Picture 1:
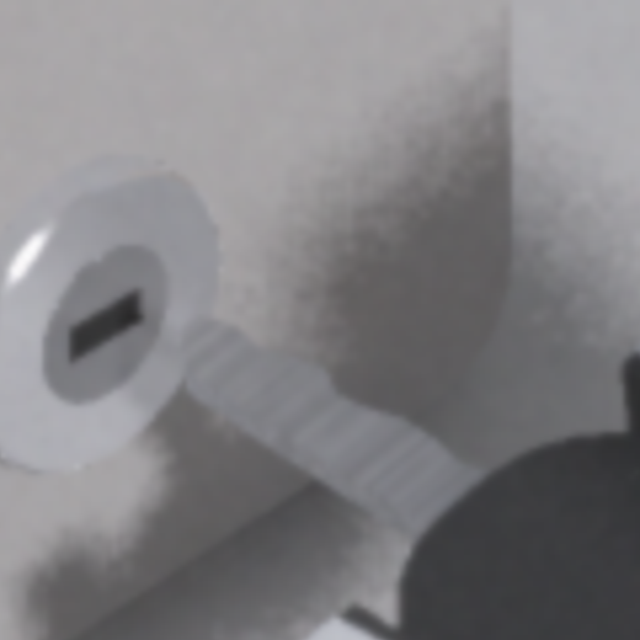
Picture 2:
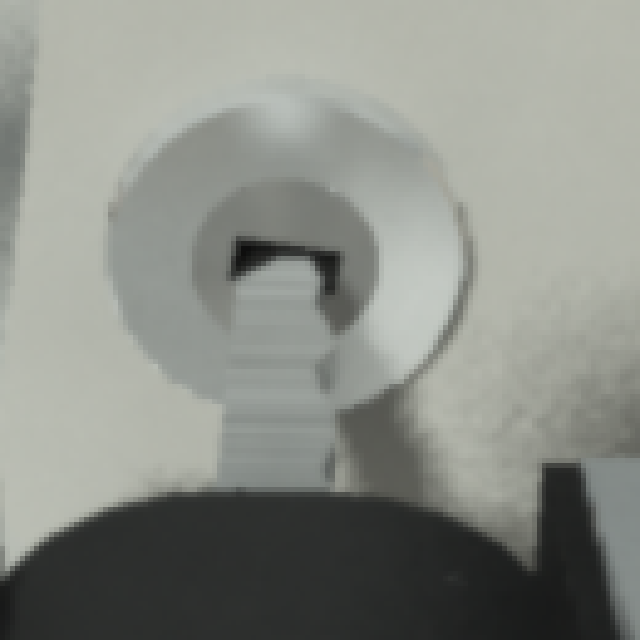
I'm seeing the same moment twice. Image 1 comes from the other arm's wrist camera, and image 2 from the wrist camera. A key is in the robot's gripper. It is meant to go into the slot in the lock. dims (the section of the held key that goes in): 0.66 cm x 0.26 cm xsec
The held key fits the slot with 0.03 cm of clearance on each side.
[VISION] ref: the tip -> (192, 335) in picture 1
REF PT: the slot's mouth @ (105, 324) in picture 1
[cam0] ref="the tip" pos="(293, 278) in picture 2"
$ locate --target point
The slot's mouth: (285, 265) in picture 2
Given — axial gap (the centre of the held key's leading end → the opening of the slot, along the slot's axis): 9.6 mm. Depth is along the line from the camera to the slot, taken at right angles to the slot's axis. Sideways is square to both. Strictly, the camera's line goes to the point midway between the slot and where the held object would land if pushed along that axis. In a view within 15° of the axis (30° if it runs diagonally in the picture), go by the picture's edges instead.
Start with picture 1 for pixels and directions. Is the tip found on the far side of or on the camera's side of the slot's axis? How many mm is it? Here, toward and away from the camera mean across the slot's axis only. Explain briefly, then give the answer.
Picture 1: tip at (192, 335), slot at (105, 324)
Picture 2: tip at (293, 278), slot at (285, 265)
Let g be the gap along the axis, d the offset away from picture 1's camera, and s the offset downward in picture 1
s ≈ -2.6 mm
In picture 1 it looks 5.8 mm out along the axis: 0.79 g + 0.61 d = 5.8
In picture 2 it looks 0.5 mm across the axis (right is positive): 0.55 d - 0.83 s = 0.5
Solving: g = 9.7 mm, d = -3.0 mm
So: camera's side, 3.0 mm
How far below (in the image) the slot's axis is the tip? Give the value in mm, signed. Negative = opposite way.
-2.6
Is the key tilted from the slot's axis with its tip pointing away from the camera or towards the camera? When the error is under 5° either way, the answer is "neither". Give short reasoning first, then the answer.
If it were straight, the key would be seen about 53° from end-on
It's seen about 52° from end-on
Its rear end leans 53 - 52 = 1° towards the camera, so its tip points away from the camera
So: neither
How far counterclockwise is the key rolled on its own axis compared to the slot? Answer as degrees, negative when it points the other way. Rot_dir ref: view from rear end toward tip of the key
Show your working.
Across its tip, its midline runs from (182, 343) to (202, 328)
Matched to the slot, that would run from (181, 341) to (202, 329)
So it's rolled about 9° counterclockwise
So: 9
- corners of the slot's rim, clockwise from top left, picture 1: (68, 327), (141, 285), (142, 320), (70, 363)
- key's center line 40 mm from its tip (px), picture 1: (596, 596)
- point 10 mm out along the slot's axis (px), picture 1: (197, 382)
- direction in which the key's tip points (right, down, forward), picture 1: [-0.70, -0.27, 0.66]
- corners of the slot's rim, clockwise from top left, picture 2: (235, 236), (342, 252), (334, 295), (228, 279)
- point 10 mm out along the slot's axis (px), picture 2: (284, 336)
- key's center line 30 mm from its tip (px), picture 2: (277, 540)
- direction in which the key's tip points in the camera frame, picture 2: [0.03, -0.50, 0.86]
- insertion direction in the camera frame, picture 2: [0.00, -0.51, 0.86]
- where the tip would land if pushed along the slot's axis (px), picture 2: (293, 213)
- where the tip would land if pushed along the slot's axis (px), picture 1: (103, 281)
